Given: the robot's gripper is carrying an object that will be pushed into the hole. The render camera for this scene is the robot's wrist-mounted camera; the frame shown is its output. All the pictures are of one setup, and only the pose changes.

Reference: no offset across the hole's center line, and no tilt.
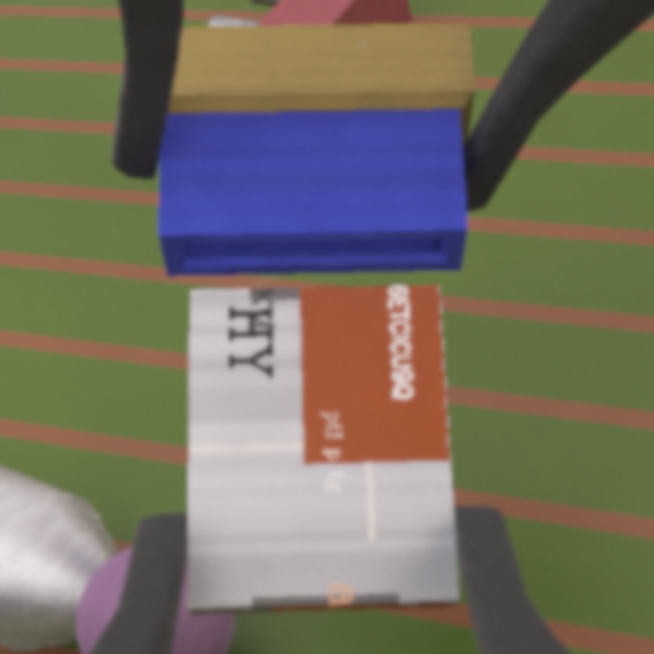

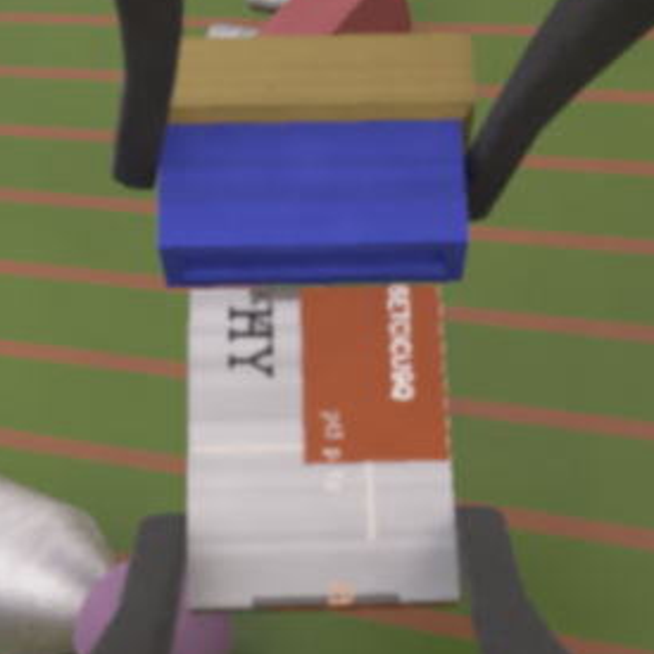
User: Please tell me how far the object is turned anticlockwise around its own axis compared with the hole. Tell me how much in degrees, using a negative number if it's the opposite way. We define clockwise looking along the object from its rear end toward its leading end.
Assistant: 0.0
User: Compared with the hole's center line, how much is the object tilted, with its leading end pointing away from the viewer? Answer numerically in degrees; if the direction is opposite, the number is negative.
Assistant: 0.0
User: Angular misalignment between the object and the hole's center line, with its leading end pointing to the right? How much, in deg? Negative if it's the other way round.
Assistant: 0.0
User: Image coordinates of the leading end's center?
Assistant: (315, 291)
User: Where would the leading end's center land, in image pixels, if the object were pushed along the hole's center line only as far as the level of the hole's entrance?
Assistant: (314, 266)
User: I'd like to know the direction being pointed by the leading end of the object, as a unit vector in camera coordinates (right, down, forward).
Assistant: [-0.04, -0.93, 0.35]
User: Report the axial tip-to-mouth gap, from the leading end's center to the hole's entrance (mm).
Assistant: 3 mm

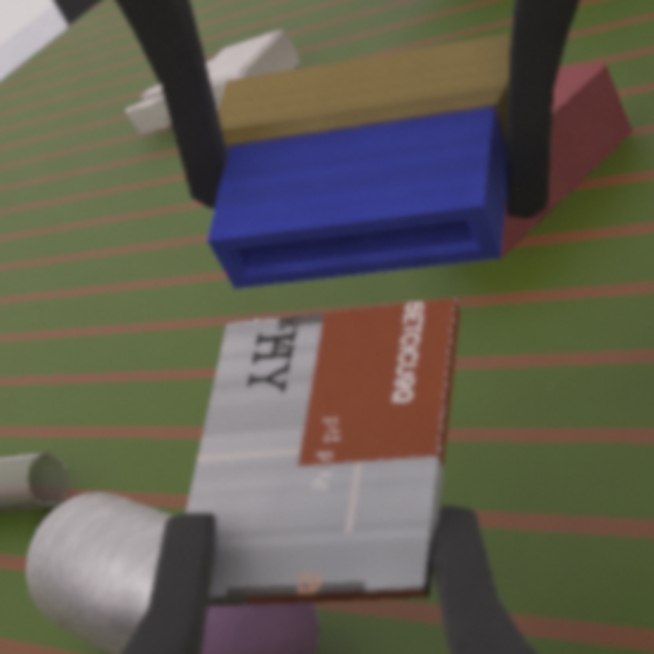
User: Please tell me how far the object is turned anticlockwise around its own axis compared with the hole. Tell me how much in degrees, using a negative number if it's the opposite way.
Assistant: 0.0
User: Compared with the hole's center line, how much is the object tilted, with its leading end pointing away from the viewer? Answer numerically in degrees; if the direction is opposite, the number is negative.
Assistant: 0.1
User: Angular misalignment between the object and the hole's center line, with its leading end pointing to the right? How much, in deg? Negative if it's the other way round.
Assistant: -0.1
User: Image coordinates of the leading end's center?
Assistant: (341, 316)
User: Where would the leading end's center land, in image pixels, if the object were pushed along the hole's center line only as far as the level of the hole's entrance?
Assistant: (352, 250)
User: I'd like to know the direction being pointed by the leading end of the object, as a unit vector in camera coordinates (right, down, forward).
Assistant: [0.11, -0.85, 0.52]
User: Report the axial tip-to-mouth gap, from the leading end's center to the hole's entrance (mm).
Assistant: 9 mm

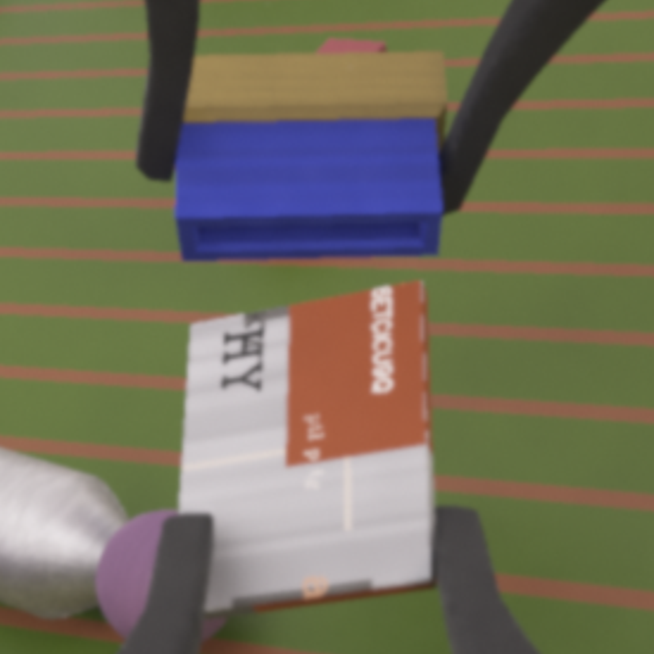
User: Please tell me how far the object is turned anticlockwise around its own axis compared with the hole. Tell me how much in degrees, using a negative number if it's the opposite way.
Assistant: 18.1
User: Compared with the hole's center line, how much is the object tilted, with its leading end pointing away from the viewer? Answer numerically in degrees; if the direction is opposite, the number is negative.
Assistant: 0.0
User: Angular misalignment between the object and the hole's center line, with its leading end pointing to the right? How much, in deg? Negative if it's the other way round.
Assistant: 2.1
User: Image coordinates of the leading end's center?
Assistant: (307, 307)
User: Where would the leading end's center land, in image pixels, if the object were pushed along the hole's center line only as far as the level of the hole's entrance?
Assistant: (303, 162)
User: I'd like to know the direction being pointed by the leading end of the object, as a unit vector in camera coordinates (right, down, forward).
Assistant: [-0.01, -0.88, 0.47]
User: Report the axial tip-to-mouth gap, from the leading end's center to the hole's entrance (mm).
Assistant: 19 mm
